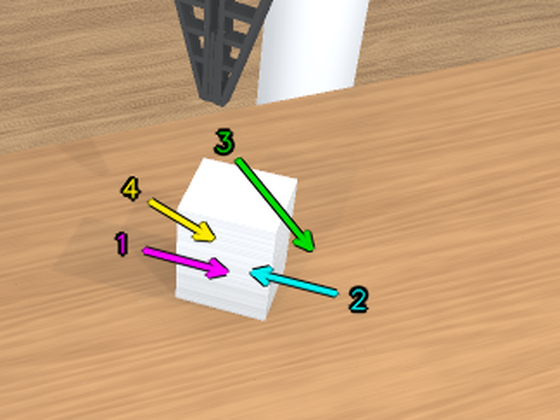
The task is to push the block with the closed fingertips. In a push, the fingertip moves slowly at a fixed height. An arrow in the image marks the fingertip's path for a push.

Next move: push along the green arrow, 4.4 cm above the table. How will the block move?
It slides, and turns clockwise by about 30° (seen from above).
